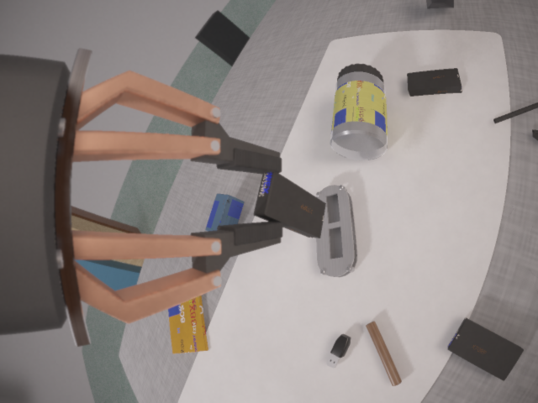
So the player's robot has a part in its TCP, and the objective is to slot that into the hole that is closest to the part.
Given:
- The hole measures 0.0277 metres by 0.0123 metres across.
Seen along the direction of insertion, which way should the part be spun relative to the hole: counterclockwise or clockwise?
It should be spun counterclockwise.

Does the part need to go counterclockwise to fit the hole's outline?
Yes

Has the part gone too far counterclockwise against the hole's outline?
No

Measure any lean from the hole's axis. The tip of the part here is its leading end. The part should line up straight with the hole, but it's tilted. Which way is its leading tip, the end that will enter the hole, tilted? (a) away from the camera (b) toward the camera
b

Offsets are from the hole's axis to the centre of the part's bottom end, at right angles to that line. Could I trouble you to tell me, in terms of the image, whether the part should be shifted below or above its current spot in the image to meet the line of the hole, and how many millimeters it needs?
Below, 9.5 mm

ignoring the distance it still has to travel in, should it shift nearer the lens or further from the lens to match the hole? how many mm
further from the lens, 3.0 mm

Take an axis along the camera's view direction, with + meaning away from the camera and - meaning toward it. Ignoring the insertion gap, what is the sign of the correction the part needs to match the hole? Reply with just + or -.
+
